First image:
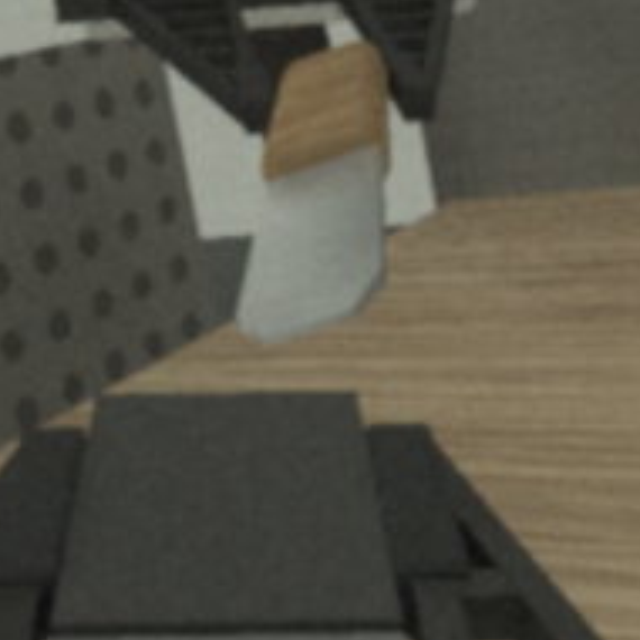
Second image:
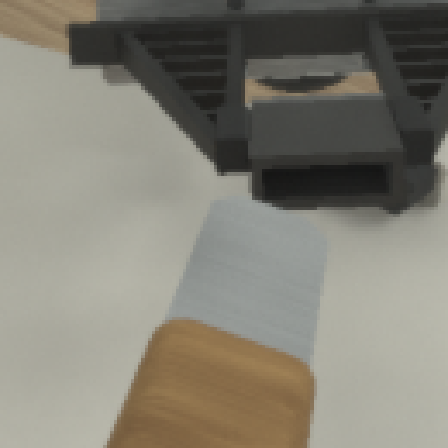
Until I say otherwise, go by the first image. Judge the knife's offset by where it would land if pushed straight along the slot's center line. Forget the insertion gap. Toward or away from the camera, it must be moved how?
Away from the camera
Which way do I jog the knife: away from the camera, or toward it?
away
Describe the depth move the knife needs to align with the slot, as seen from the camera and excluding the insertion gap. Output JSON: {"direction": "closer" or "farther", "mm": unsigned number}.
{"direction": "farther", "mm": 1.7}
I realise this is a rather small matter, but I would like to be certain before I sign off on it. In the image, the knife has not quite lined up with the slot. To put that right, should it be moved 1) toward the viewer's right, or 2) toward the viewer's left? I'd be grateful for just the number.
2
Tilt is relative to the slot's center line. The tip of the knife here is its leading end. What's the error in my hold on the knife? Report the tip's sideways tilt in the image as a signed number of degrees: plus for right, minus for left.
-6°
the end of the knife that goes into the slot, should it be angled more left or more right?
right
